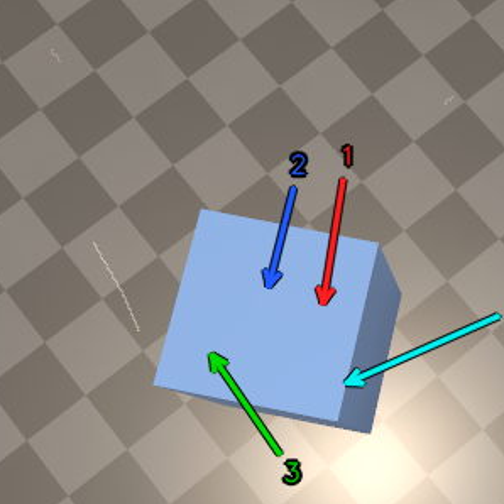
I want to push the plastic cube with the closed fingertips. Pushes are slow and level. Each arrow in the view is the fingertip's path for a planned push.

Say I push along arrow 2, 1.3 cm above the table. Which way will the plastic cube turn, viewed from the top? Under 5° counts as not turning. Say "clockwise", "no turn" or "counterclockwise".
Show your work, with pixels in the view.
The push goes from (293, 188) to (269, 285).
In the view, it goes mostly down.
The center of mass is at (294, 333). Projected to the push's height, it's at (307, 343).
The push's line passes left of the center of mass.
Pushing down, left of the center of mass, turns it counterclockwise.
Answer: counterclockwise
